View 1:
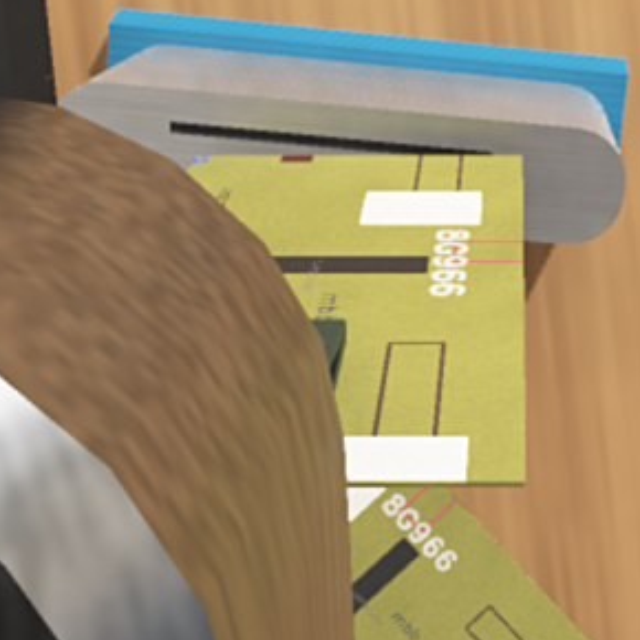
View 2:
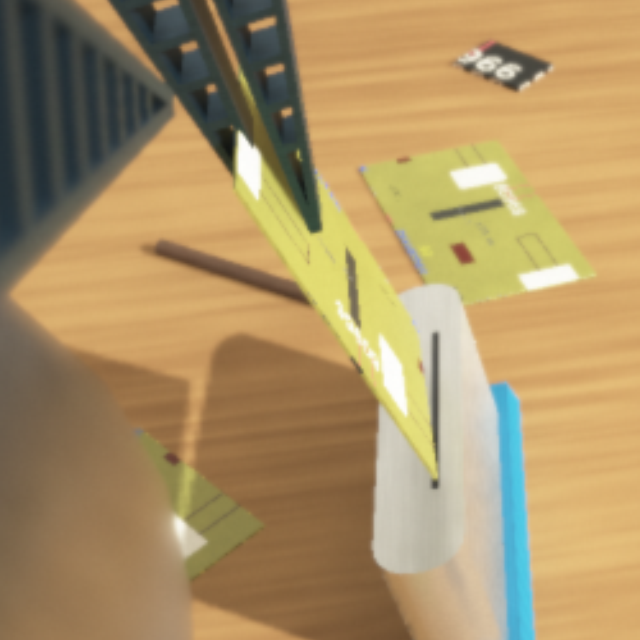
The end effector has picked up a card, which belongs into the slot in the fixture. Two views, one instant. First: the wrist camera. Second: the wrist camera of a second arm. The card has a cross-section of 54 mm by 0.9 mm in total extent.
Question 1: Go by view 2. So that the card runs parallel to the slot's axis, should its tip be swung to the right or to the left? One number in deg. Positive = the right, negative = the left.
-10
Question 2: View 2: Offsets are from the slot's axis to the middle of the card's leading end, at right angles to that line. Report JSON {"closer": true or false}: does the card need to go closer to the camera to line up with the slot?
{"closer": false}
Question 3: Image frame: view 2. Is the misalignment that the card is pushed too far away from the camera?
No
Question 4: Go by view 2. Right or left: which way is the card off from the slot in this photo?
It's off to the left.
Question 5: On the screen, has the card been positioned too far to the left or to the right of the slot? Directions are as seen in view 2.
It has been positioned too far to the left.
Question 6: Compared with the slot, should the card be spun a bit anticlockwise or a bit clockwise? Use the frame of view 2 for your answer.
clockwise
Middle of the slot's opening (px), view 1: (331, 142)
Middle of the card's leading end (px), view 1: (359, 157)
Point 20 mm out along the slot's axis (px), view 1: (314, 170)
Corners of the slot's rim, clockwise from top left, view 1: (171, 121), (490, 151), (489, 163), (171, 133)
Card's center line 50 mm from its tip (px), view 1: (317, 311)
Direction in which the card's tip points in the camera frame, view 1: [-0.01, -0.46, 0.89]
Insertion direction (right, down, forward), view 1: [-0.02, -0.30, 0.95]
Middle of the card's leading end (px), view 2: (425, 399)
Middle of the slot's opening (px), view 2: (435, 405)
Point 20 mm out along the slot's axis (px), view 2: (413, 345)
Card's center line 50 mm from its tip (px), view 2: (324, 247)
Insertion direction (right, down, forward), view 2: [0.28, 0.71, 0.64]
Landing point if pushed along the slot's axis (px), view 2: (434, 421)
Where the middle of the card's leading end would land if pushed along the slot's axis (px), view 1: (364, 147)
